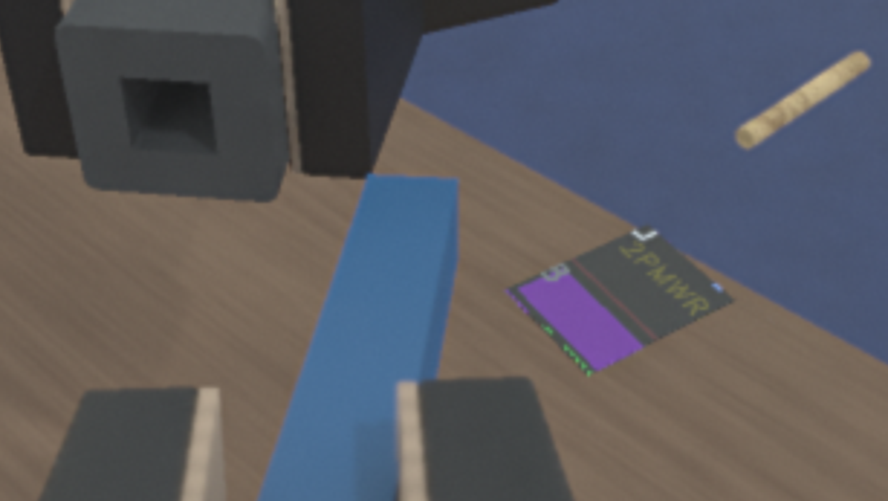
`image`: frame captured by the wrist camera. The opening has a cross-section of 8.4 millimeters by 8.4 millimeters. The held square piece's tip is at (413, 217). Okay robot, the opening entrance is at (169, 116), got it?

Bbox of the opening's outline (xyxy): [119, 77, 218, 155]
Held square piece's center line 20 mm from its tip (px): (382, 339)
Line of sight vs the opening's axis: 41 degrees
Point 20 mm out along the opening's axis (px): (102, 265)
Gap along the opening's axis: 6.4 mm
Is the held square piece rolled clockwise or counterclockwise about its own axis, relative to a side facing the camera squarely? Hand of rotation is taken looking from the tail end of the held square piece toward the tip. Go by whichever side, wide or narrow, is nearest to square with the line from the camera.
Counterclockwise
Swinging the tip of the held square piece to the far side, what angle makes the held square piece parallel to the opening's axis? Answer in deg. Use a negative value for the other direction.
-13
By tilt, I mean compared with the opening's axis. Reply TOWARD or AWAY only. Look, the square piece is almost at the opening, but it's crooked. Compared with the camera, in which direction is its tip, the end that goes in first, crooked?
AWAY
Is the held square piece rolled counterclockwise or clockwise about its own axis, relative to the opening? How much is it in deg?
1 degree counterclockwise
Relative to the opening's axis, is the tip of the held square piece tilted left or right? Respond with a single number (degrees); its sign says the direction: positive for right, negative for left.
3
